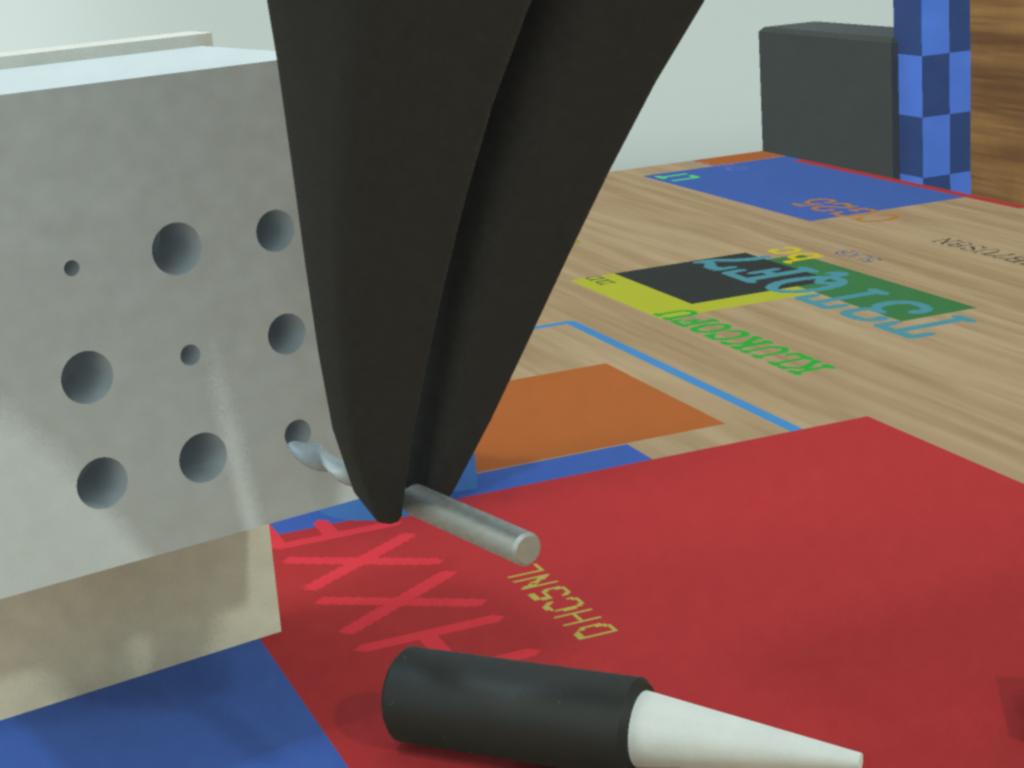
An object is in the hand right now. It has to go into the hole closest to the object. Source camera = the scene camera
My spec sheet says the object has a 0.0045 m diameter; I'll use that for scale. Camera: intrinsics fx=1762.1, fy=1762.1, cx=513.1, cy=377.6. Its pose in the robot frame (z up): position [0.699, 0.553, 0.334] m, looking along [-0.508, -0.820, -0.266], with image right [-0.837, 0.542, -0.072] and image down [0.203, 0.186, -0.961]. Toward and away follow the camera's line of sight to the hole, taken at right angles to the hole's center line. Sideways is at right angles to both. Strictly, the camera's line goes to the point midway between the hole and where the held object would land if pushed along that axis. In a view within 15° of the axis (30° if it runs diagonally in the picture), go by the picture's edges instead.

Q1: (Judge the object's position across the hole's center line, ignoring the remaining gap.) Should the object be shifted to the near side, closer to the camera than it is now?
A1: No
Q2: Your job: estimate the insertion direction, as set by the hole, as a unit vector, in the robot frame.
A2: [0.02, -1.00, 0.00]
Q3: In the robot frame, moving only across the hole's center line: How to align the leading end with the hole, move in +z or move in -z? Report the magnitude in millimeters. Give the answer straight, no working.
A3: +z, 0.2 mm
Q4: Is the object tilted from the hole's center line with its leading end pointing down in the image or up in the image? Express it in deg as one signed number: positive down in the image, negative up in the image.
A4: 0
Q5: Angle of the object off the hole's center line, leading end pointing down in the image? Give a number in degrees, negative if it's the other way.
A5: 0
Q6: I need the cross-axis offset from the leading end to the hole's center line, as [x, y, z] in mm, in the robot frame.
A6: [-3.1, -0.1, 0.2]
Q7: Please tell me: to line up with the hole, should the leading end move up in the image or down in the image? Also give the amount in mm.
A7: Up, 1.9 mm
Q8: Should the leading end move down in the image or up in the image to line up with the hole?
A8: Up
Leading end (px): (299, 448)
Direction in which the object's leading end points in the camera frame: [-0.56, -0.17, 0.81]
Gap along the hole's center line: 6.5 mm
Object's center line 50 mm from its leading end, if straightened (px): (471, 527)
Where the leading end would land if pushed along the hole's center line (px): (280, 439)
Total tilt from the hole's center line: 0 degrees
